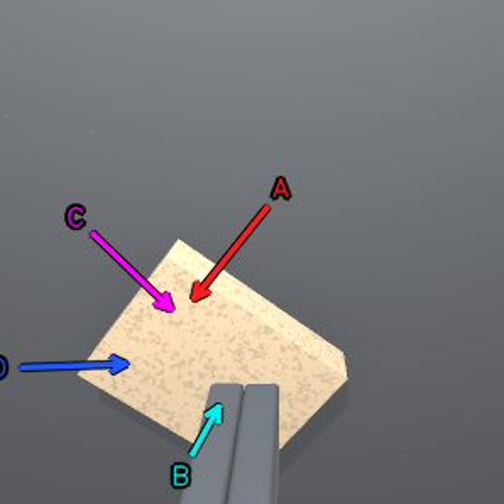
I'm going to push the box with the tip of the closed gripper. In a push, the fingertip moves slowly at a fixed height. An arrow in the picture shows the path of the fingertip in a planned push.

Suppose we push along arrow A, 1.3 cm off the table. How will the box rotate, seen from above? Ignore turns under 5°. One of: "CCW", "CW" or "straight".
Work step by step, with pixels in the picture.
The push goes from [267, 207] to [194, 298].
In the picture, it goes mostly down.
The center of mass is at [216, 363].
The push's line passes left of the center of mass.
Pushing down, left of the center of mass, turns it counterclockwise.
Answer: CCW
